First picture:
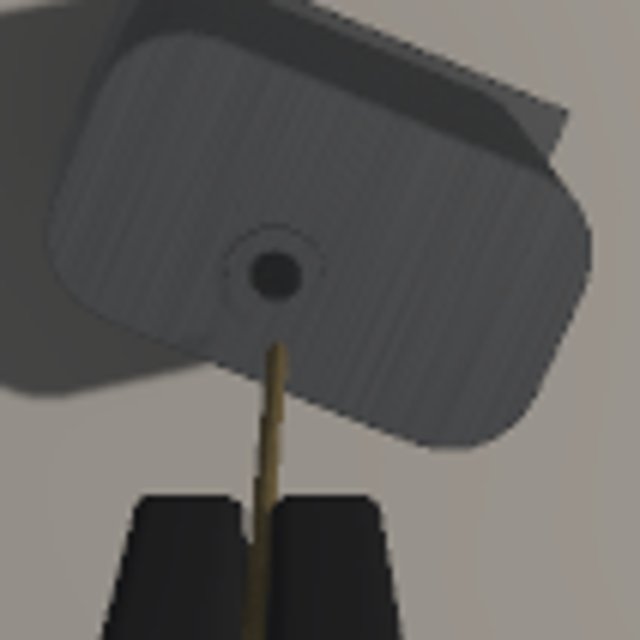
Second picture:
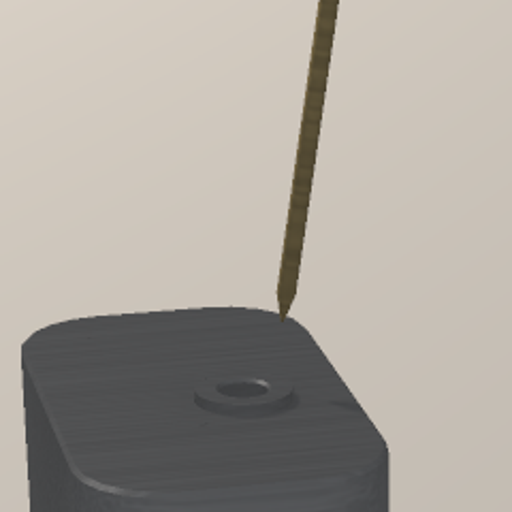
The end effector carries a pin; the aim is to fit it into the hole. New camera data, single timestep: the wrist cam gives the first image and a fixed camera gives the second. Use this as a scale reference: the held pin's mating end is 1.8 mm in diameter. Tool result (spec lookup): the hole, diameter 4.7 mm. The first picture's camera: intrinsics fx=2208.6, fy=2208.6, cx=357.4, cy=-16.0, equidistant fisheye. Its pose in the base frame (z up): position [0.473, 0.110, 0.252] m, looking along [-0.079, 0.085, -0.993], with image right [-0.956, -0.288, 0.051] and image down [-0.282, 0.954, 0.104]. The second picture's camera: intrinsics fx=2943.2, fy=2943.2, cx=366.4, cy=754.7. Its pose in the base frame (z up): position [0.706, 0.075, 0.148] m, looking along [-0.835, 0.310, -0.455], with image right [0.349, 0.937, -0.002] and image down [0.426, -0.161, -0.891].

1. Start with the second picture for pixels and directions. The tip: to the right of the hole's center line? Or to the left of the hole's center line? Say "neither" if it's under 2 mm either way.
right
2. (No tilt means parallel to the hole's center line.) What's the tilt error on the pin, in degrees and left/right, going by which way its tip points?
9° left
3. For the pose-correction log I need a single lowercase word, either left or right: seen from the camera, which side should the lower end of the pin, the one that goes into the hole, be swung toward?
right
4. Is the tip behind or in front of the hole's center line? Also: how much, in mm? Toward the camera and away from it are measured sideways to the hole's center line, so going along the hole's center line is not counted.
2.8 mm behind
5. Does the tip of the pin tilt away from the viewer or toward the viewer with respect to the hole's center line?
toward
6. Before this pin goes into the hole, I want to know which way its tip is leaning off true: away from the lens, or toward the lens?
Toward the lens
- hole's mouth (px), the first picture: (274, 276)
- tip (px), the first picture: (277, 340)
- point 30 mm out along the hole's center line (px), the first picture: (280, 365)
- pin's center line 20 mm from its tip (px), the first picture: (269, 439)
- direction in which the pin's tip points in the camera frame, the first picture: [0.00, -0.26, 0.97]
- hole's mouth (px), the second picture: (243, 387)
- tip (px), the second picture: (282, 321)
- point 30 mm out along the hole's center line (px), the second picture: (236, 69)
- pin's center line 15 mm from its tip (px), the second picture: (305, 164)
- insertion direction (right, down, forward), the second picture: [0.00, 0.89, 0.45]
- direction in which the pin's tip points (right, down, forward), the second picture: [-0.15, 0.90, 0.40]
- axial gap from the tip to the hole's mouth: 5.5 mm
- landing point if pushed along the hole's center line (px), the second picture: (282, 377)
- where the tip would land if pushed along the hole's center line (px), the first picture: (277, 325)
